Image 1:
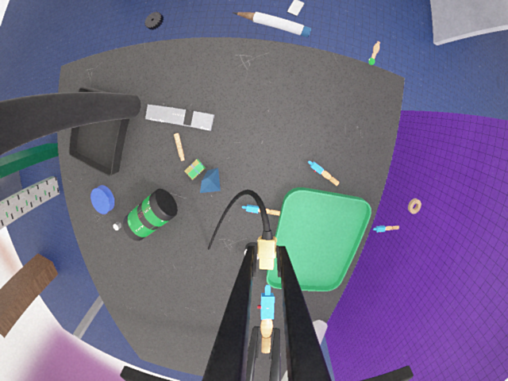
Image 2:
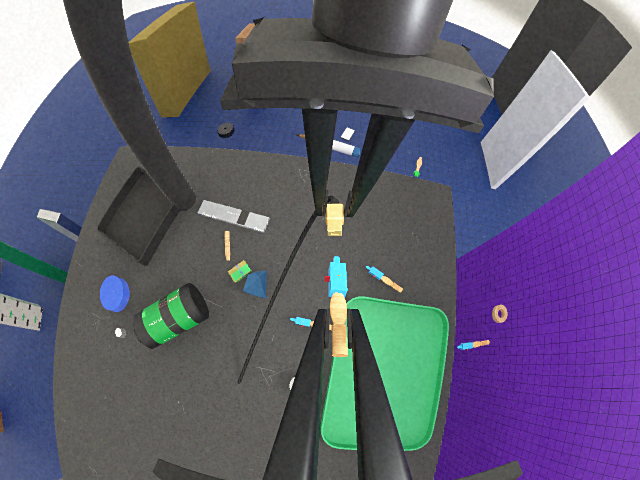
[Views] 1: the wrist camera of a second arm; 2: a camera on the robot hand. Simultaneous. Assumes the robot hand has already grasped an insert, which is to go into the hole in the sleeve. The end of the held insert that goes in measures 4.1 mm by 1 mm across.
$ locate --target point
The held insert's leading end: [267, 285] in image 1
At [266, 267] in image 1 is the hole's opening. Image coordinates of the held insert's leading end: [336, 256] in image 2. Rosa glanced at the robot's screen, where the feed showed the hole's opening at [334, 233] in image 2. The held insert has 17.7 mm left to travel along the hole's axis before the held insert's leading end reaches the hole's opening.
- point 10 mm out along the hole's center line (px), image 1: [266, 278]
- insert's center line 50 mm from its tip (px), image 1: [266, 335]
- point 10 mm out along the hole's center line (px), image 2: [334, 245]
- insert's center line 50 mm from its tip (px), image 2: [338, 323]
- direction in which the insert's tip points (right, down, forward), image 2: [-0.02, -0.71, 0.70]
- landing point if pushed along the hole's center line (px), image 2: [336, 234]
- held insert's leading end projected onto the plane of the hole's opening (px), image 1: [268, 266]

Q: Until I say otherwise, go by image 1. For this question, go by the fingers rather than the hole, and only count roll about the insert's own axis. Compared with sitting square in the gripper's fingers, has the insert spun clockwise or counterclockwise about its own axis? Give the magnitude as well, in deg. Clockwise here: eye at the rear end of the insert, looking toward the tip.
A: Hard to tell from this view: probably between 57° clockwise and 16° counterclockwise. A closer look or another angle would help.

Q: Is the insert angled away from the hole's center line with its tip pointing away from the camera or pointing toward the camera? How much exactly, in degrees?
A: away, 14°

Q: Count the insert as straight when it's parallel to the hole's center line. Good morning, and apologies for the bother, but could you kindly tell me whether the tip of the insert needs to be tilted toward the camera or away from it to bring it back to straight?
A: Toward

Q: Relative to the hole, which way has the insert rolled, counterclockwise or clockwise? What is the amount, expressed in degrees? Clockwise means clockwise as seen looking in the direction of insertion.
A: Can't tell exactly from this view: somewhere between 76° clockwise and 4° clockwise. A closer look or another angle would help.

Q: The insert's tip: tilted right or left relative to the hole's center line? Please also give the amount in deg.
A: 0°

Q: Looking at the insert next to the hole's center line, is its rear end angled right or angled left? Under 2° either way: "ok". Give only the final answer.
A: ok

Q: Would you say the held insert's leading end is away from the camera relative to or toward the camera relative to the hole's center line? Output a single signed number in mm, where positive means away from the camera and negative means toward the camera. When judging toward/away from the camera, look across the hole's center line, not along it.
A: 0.9

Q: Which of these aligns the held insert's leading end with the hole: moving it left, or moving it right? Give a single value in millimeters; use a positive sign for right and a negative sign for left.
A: -1.3

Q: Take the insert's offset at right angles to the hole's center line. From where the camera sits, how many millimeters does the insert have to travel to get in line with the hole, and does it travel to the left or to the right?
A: 1.3 mm, to the left
